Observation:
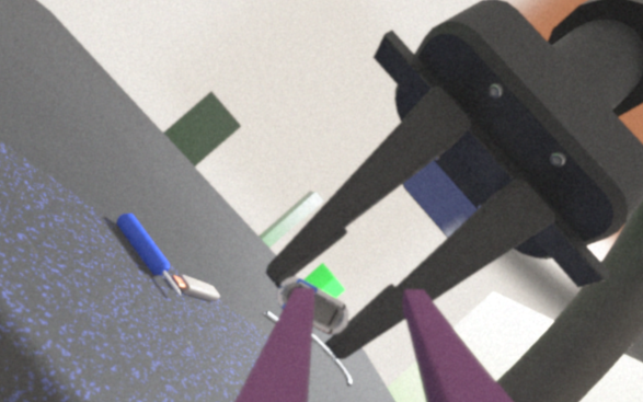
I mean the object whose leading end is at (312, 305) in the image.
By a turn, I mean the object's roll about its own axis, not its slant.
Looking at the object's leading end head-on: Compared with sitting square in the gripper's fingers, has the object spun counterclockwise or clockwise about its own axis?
counterclockwise

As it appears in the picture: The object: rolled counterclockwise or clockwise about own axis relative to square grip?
counterclockwise
